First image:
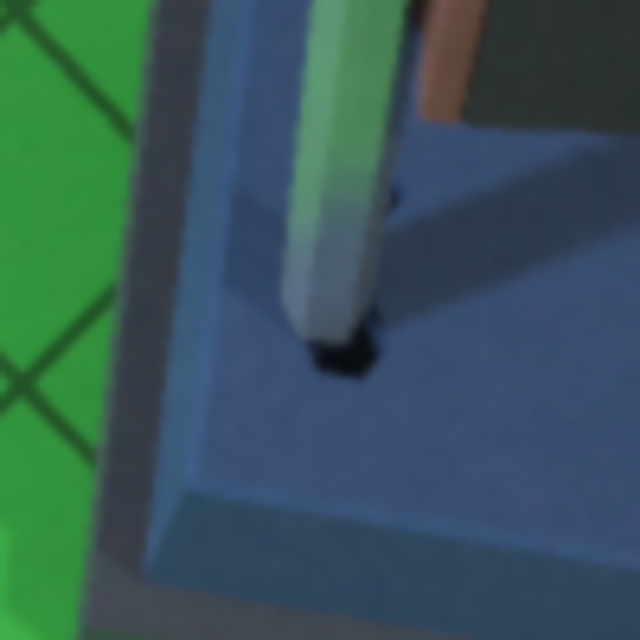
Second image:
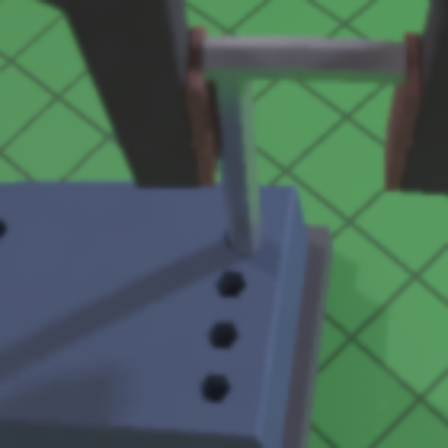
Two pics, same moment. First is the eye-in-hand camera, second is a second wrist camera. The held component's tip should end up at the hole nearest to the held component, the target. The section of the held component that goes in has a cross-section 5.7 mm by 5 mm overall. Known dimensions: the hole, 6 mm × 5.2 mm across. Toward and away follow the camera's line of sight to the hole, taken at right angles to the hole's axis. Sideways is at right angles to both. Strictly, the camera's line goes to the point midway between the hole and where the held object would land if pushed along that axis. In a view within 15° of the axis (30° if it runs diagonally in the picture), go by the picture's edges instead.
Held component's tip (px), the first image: (325, 303)
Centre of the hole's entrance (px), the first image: (344, 335)
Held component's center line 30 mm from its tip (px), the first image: (359, 71)
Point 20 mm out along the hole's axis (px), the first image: (409, 216)
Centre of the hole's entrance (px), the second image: (238, 235)
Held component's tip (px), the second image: (245, 242)
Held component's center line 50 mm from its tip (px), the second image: (232, 105)
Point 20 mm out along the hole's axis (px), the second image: (219, 183)
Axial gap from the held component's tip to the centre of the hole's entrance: 0.4 mm
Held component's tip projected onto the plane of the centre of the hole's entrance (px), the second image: (246, 243)
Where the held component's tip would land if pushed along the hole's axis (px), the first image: (323, 306)
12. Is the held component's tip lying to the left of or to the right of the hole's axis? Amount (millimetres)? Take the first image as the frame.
Left, 2.0 mm
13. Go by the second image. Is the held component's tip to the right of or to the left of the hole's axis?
Right
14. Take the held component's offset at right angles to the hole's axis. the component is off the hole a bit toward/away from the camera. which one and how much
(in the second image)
toward, 2.1 mm
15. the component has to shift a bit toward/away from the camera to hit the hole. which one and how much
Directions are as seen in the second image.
away, 2.1 mm
